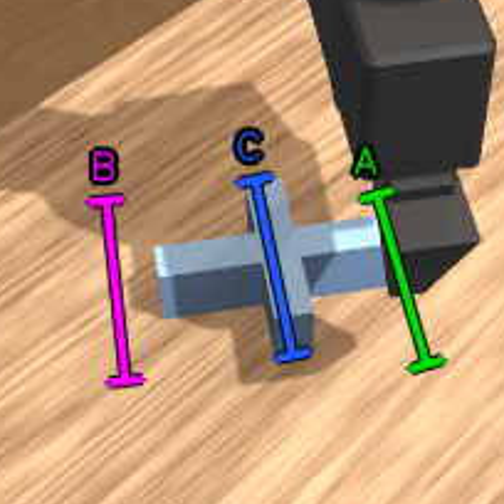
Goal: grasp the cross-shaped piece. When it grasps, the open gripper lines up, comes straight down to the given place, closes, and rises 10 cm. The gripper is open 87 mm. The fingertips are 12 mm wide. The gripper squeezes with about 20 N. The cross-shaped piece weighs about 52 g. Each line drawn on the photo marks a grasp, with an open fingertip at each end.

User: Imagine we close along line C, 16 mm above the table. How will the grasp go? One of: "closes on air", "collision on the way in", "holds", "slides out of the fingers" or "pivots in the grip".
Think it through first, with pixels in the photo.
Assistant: Open fingertips: (255, 179) and (292, 355)
Way in: clear.
The fingers overlap it by 11 mm from their tips.
Width at the pads: 66 mm
Once gripped, the pads press on it head-on.
Weight: about 52 g
Center of mass: (278, 266), 3 mm horizontally from the middle of where it's gripped
The pads can hold that.
Answer: holds
